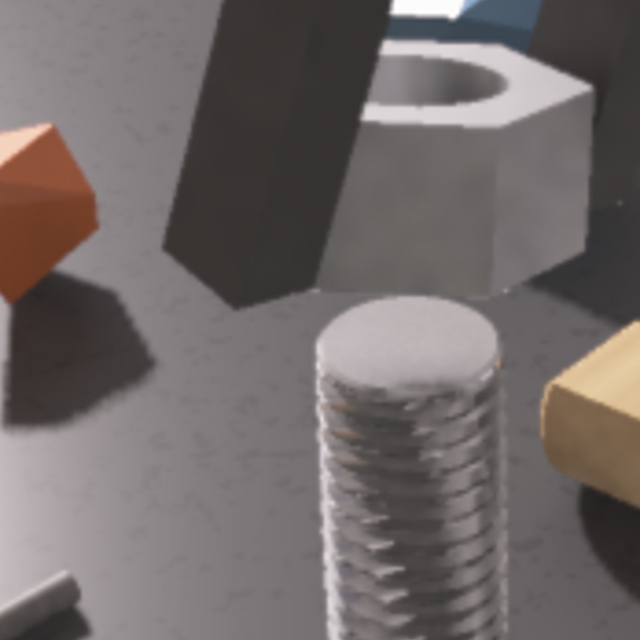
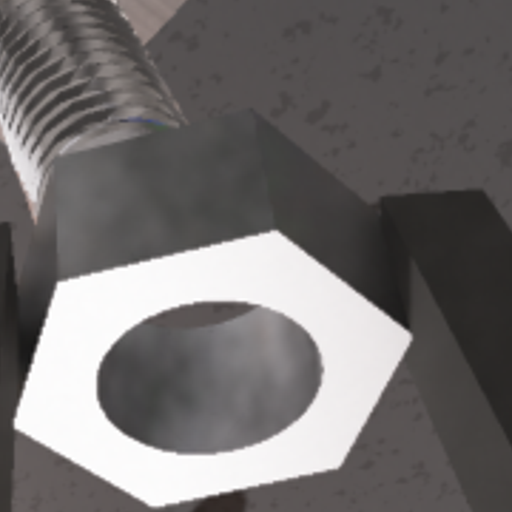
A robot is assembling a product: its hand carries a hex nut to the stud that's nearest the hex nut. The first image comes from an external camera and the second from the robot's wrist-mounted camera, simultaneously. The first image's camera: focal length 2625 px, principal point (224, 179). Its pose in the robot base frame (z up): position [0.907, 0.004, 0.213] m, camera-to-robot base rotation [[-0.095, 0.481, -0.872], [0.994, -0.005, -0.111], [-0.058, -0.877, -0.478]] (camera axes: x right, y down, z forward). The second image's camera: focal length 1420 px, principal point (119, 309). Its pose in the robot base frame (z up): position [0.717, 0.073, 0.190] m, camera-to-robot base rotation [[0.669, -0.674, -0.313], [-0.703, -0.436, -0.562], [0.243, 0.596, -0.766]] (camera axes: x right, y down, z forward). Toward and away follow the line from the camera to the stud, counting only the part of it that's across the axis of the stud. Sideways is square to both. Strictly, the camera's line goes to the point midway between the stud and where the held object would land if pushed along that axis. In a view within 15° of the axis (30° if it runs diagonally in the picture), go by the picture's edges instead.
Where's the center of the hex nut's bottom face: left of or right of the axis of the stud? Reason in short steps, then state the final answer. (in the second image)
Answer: Leading end at (192, 254), stud at (125, 202)
Gap along the axis ≈ 14.0 mm
Pushed straight on, it lands at (154, 180)
Its miss has a component of 36.0 px right
Scale that way ≈ 9.41 px/mm
Offset = 36.0 / 9.41 = 3.8 mm
Answer: right

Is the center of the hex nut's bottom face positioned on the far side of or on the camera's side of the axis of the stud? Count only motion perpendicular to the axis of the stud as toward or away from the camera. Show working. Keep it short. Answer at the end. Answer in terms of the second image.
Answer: The second image: leading end at (192, 254), stud at (125, 202)
The first image: leading end at (397, 244), stud at (409, 341)
Let g be the gap along the axis, d the offset away from the second image's camera, and s the offset to the right in the second image
s ≈ 3.8 mm
In the second image it looks 7.4 mm out along the axis: 0.59 g + 0.81 d - 0.02 s = 7.4
In the first image it looks 9.8 mm out along the axis: 0.85 g + 0.25 d - 0.47 s = 9.8
Solving: g = 13.9 mm, d = -0.9 mm
Answer: camera's side

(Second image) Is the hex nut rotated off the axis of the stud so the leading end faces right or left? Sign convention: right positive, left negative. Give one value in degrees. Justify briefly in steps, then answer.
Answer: Leading end at (192, 254)
10 mm back along its center line: (201, 326)
If it were straight, that would be at (222, 315)
The difference has a component of 23.3 px left
At about 10.73 px/mm, that's 23.3 / 10.73 = 2.2 mm
Its tail end leans asin(2.2 / 10) = 13° that way, so its leading end points right
Answer: 13

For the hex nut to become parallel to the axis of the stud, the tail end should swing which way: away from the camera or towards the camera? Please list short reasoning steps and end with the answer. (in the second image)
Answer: Leading end at (192, 254)
10 mm back along its center line: (201, 326)
If it were straight, that would be at (222, 315)
The difference has a component of 3.2 px away from the camera
At about 7.97 px/mm, that's 3.2 / 7.97 = 0.4 mm
Its tail end leans asin(0.4 / 10) = 2° that way, so its leading end points towards the camera
Answer: towards
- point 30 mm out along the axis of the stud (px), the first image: (401, 83)
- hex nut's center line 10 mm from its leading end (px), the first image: (401, 148)
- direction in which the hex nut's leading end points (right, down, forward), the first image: [-0.02, 0.96, 0.29]
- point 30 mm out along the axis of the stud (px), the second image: (207, 381)
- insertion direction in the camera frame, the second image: [-0.24, -0.60, 0.77]
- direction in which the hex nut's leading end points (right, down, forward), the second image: [-0.05, -0.70, 0.71]
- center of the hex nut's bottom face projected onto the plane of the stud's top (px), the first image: (401, 362)

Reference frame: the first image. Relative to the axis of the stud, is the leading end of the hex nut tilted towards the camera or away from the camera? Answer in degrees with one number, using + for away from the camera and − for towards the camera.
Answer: -12

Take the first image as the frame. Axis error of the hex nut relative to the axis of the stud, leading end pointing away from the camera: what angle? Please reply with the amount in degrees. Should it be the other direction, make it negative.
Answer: -12
